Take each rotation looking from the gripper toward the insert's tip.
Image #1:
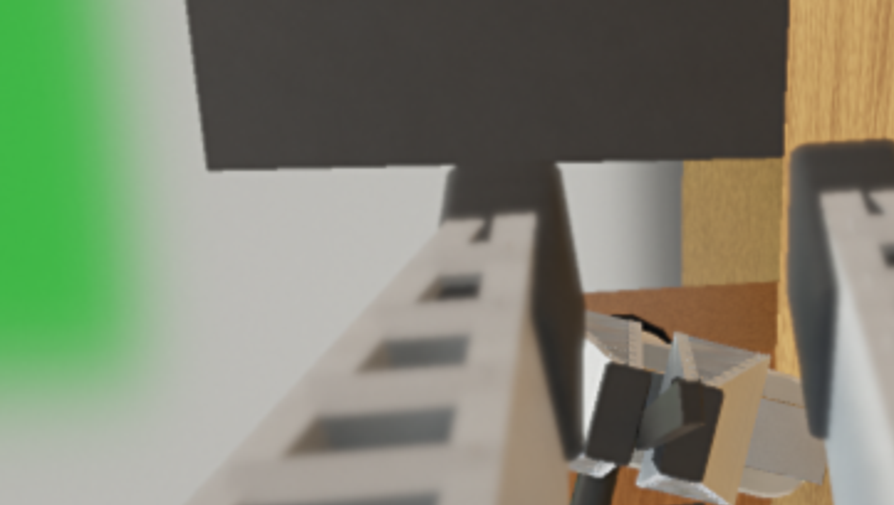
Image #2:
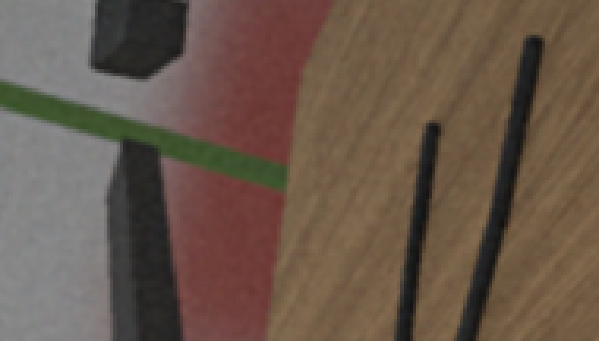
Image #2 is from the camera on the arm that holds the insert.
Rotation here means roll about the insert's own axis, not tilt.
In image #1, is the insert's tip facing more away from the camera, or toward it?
toward
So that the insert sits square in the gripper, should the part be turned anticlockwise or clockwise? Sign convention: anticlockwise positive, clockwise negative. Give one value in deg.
19
